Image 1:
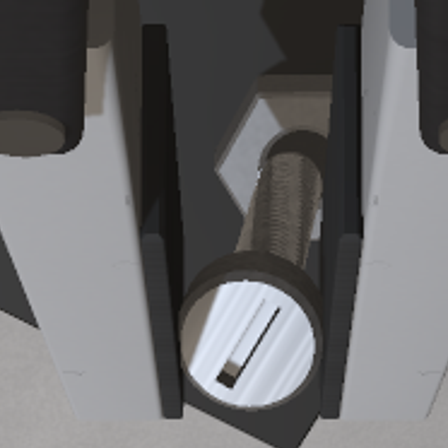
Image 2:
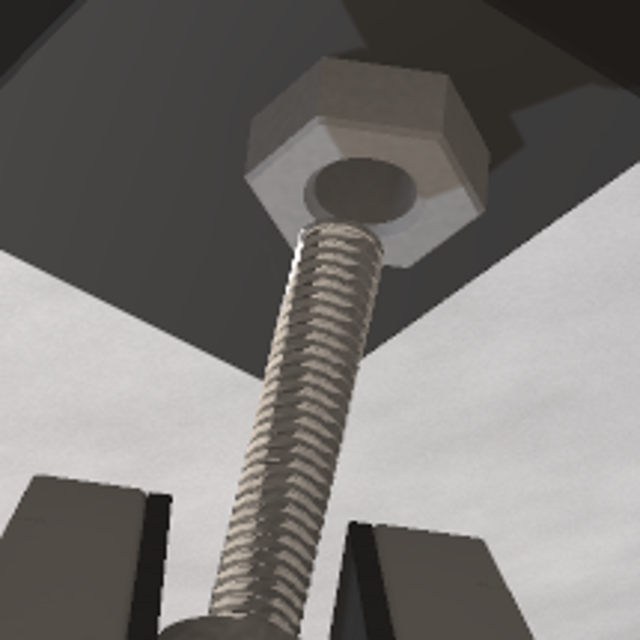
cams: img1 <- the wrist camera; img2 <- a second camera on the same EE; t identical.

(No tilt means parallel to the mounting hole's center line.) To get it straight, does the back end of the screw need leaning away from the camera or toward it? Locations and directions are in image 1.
Away from the camera
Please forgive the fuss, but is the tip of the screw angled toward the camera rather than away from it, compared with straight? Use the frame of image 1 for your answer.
No
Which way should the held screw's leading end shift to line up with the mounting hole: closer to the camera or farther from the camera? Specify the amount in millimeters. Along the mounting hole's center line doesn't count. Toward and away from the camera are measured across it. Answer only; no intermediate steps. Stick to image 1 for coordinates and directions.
farther, 0.6 mm
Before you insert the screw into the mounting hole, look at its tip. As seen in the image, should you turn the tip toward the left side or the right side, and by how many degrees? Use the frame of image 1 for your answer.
The left side, 6 degrees
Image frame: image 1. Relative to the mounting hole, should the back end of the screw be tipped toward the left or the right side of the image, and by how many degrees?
Toward the right side, 6 degrees
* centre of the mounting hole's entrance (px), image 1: (302, 169)
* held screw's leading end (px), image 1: (290, 181)
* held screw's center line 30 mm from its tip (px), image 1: (258, 301)
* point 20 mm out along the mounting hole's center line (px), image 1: (307, 249)
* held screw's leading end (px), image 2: (341, 244)
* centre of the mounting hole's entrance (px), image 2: (364, 198)
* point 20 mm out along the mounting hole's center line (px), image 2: (340, 441)
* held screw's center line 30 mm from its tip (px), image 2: (255, 614)
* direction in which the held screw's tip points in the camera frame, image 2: [0.20, -0.84, 0.50]
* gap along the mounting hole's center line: 4.6 mm
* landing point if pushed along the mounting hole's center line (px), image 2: (347, 191)
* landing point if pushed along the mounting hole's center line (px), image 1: (289, 164)
